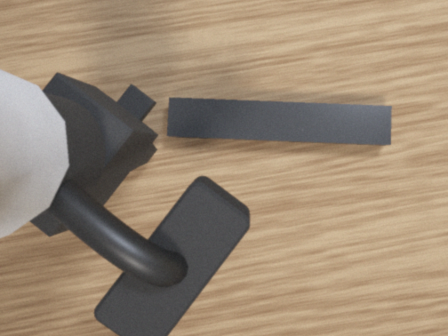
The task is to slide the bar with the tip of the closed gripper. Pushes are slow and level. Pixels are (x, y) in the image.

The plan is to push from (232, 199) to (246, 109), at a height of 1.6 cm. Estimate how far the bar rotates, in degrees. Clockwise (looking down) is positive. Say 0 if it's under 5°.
19
